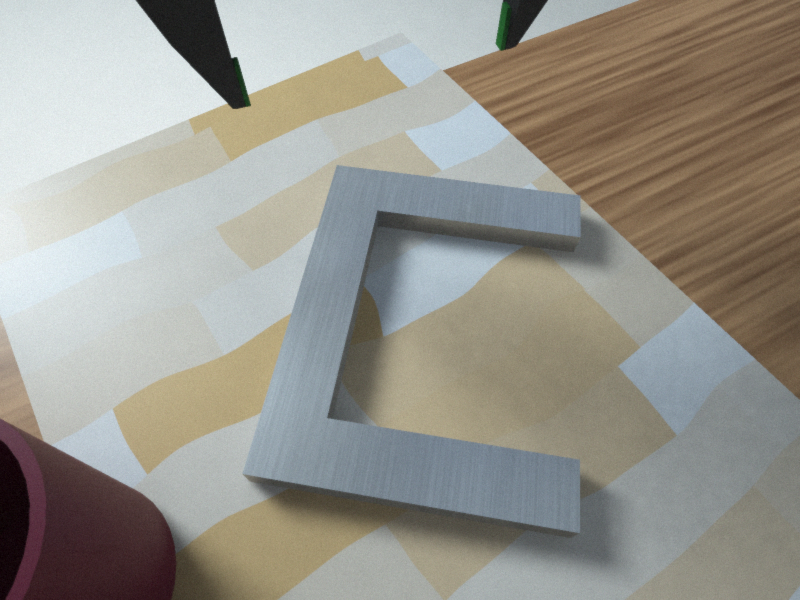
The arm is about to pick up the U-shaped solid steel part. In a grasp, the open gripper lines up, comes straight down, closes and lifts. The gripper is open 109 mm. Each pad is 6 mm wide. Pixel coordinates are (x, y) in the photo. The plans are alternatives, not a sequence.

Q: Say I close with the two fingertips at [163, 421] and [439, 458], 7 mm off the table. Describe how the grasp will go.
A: A finger hits the U-shaped solid steel part on the way in.

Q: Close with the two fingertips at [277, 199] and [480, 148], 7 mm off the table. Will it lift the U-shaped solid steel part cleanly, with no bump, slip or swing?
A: No

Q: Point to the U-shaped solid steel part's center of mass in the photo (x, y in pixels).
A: [402, 316]
